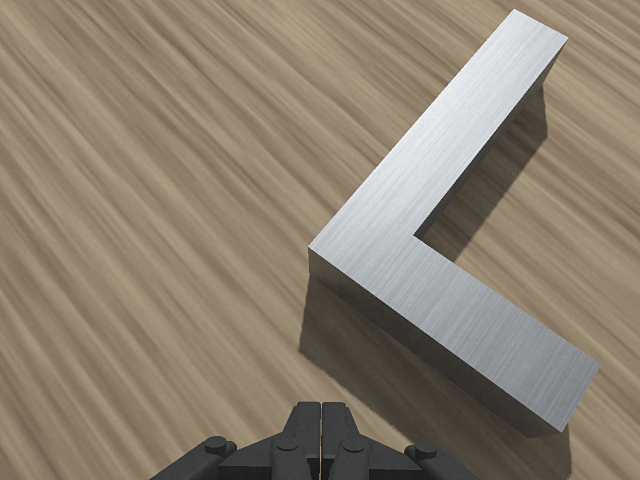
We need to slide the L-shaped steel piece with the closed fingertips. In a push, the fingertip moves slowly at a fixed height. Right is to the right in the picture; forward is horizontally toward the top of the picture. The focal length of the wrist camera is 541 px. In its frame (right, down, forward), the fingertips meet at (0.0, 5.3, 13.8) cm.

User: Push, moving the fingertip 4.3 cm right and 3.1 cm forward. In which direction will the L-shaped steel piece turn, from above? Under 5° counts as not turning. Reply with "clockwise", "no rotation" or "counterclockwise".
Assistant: counterclockwise

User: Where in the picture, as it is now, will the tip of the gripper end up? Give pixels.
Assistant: (474, 328)

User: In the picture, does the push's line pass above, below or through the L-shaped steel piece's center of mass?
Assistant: Below it
